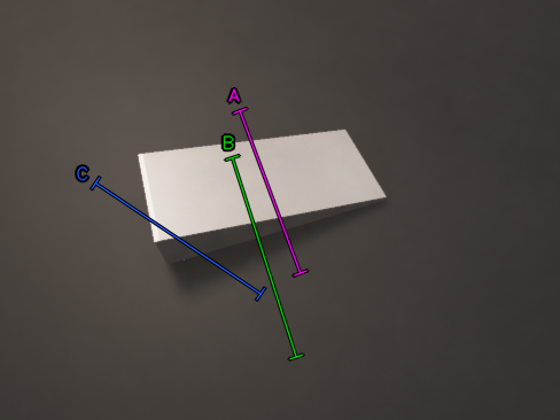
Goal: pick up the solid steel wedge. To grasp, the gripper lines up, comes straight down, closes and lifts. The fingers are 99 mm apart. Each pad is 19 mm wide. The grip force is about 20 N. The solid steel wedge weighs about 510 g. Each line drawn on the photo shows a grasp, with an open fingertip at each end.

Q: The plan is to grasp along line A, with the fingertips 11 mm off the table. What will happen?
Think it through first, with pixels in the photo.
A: Open fingertips: [239, 111] and [300, 273]
Way in: clear.
The fingers overlap it by 3 mm from their tips.
Width at the pads: 47 mm
Once gripped, the pads press on it head-on.
Weight: about 510 g
Center of mass: [238, 189], 13 mm horizontally from the middle of where it's gripped
The pads can hold that.
Answer: It's held firmly, and lifts cleanly.
